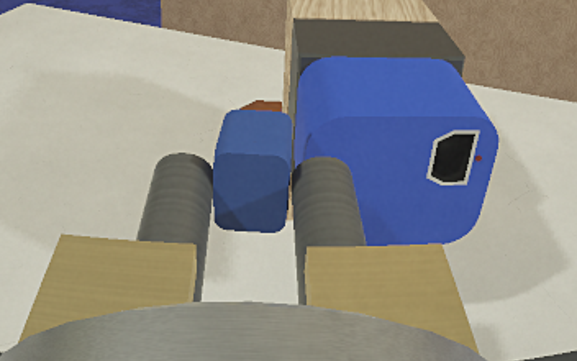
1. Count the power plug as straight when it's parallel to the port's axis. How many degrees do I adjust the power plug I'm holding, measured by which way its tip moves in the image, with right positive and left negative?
-2°
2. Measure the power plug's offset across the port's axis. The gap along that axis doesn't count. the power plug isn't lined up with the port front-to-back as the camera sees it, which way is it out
forward, toward the camera
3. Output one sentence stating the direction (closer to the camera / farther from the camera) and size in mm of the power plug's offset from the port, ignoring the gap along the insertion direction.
The power plug is 29.4 mm closer to the camera.
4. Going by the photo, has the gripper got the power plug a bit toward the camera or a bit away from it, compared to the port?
A bit toward the camera, 29.4 mm.
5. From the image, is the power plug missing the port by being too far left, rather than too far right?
Yes
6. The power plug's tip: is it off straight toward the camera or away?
Away, by 6°.
